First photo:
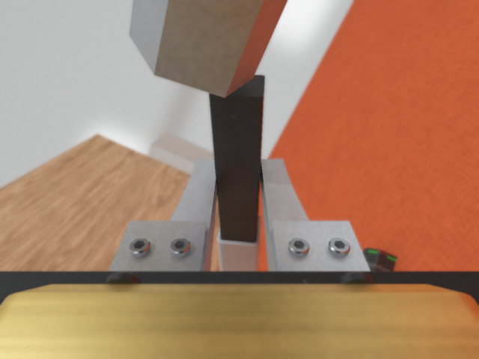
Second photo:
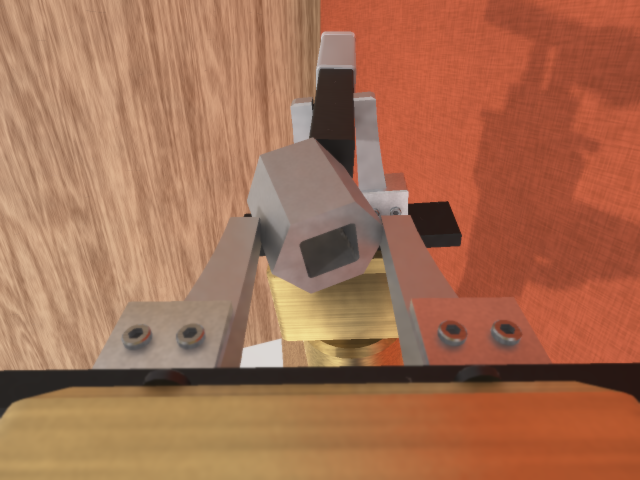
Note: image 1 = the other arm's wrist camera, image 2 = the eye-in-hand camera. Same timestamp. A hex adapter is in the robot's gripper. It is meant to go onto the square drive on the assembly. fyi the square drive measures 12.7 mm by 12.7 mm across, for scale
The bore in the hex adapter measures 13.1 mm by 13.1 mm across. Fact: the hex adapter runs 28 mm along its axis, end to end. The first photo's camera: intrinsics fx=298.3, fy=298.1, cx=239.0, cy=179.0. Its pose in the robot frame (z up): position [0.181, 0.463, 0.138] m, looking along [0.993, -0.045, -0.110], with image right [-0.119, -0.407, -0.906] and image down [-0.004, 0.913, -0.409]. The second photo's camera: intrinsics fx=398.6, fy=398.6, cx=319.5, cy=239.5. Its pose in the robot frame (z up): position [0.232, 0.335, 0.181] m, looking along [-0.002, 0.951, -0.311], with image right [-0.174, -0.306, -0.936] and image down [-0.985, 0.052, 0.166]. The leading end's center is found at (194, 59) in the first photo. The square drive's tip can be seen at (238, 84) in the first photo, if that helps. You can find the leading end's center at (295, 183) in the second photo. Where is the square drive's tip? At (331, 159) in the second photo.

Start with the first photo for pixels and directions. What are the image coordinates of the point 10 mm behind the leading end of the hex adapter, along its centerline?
(207, 13)
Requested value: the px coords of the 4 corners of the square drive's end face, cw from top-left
(216, 73), (265, 75), (262, 96), (207, 94)
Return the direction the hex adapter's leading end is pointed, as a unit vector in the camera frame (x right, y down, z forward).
[-0.36, 0.65, 0.67]
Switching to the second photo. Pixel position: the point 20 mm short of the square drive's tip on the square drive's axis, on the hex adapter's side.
(328, 202)
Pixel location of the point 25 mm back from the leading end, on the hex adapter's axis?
(327, 244)
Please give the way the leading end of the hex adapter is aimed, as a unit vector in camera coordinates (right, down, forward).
[-0.33, -0.66, 0.67]
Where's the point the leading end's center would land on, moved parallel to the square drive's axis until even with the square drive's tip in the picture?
(298, 169)
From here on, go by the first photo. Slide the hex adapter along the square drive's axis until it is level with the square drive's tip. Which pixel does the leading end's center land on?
(197, 88)
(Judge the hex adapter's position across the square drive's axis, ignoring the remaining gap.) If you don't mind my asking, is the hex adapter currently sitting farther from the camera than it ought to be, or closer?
closer
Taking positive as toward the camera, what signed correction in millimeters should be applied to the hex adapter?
-1.6 mm
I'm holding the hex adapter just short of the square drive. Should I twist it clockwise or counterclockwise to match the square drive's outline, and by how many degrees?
Clockwise, 9 degrees.
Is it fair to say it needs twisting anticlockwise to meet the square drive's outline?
No
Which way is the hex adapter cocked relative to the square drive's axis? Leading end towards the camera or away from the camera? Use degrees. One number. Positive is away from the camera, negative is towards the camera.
7
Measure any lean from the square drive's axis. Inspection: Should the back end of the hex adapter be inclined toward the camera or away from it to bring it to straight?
The back end should be inclined 7° away from the camera.
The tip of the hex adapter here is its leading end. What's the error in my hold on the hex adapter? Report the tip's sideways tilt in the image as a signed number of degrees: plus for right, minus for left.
-21°
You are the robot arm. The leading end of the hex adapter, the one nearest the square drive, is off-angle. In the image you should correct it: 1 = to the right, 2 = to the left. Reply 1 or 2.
1
